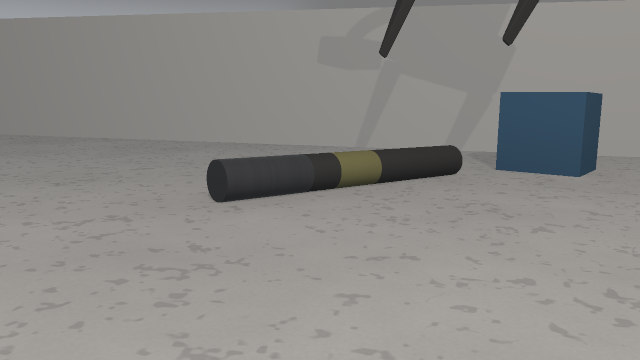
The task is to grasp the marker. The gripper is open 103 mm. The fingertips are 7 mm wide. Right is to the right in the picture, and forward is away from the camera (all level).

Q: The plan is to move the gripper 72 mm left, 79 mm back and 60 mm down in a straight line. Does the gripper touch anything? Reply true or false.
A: false
